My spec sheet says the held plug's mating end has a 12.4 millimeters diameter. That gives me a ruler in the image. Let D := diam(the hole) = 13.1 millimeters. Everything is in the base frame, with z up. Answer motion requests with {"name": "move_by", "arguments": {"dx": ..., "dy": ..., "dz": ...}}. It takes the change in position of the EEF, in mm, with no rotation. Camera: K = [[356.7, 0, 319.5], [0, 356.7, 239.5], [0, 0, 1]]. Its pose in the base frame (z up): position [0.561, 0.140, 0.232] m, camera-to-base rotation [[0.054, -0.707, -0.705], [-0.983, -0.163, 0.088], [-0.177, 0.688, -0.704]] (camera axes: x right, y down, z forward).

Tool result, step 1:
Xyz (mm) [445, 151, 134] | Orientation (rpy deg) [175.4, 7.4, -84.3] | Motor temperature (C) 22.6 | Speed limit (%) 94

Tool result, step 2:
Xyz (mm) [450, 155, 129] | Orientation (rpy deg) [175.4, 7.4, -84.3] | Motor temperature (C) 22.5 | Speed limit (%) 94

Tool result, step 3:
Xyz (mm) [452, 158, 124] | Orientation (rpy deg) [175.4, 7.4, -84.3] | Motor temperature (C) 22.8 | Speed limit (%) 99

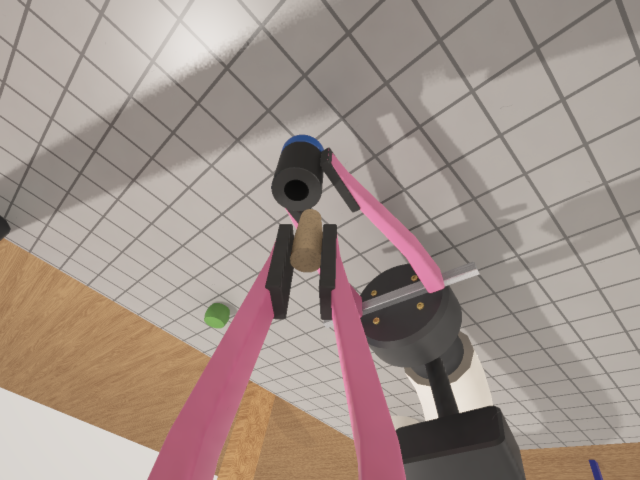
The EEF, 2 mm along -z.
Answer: {"name": "move_by", "arguments": {"dx": 0, "dy": 0, "dz": -2}}
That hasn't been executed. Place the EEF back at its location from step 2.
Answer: {"name": "move_by", "arguments": {"dx": -2, "dy": -3, "dz": 5}}
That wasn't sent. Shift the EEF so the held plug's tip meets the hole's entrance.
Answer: {"name": "move_by", "arguments": {"dx": -3, "dy": 12, "dz": -23}}
